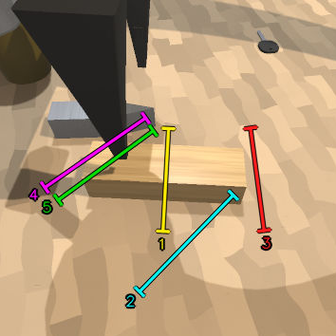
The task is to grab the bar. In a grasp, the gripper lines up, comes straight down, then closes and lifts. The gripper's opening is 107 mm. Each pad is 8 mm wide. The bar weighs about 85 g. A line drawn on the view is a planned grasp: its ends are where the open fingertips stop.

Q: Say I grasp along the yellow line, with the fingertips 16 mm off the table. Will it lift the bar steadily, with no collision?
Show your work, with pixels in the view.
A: Open fingertips: (162, 231) and (168, 128)
Way in: clear.
The fingers overlap it by 12 mm from their tips.
Width at the pads: 39 mm
Once gripped, the pads press on it head-on.
Weight: about 85 g
Center of mass: (166, 172), 1 mm horizontally from the middle of where it's gripped
The pads can hold that.
Answer: Yes.
